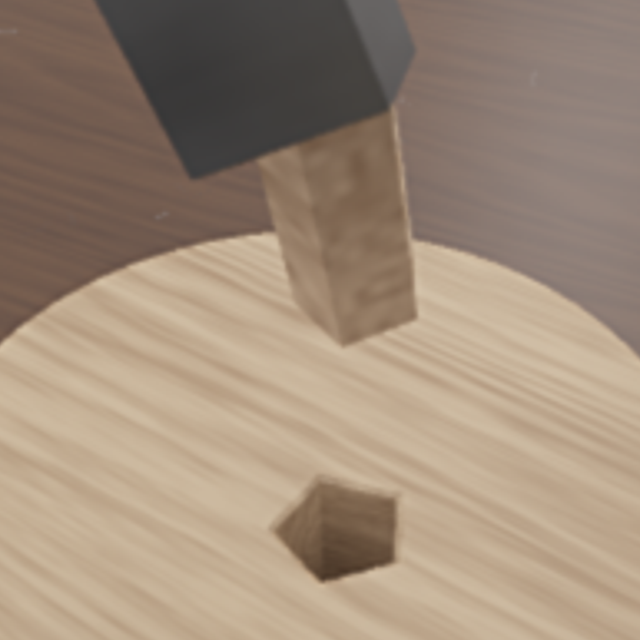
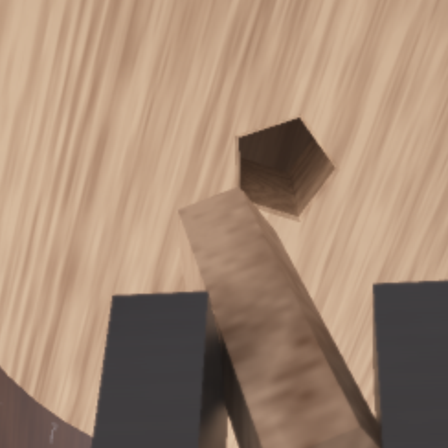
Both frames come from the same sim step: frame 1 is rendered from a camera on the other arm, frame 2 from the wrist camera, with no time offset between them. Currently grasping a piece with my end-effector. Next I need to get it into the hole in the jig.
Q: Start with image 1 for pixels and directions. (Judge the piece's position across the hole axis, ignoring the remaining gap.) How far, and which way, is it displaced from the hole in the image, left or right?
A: 1.9 mm right
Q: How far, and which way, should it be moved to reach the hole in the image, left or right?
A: 1.9 mm left
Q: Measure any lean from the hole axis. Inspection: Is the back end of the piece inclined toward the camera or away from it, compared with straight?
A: The back end is inclined 8° toward the camera.
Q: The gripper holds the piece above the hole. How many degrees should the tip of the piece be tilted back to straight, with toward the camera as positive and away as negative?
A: +8°
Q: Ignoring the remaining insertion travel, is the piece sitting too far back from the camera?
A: Yes.
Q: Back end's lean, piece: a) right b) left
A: b
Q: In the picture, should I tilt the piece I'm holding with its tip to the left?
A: Yes
